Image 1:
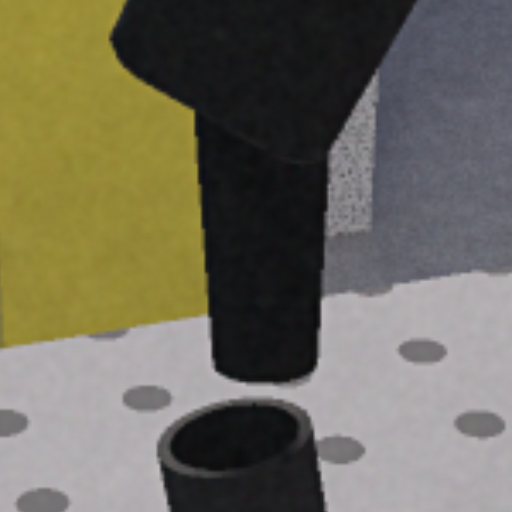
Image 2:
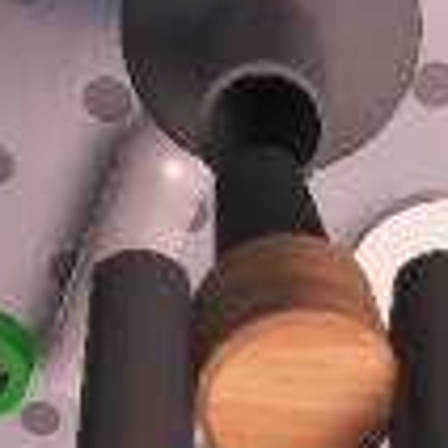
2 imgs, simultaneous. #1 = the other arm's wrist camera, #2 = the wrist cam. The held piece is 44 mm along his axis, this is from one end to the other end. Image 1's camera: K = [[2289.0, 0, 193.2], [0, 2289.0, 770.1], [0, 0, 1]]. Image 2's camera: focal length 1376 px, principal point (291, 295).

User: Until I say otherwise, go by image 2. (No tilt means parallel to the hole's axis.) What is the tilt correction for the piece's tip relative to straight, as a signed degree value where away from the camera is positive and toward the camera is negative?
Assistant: +7°
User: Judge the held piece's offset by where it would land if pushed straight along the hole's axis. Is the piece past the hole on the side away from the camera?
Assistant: Yes
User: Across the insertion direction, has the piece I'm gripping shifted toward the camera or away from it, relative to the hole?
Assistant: It has shifted away from the camera.
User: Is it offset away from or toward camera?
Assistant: Away
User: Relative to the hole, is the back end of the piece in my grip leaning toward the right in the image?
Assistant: Yes
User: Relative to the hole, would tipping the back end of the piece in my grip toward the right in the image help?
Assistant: No
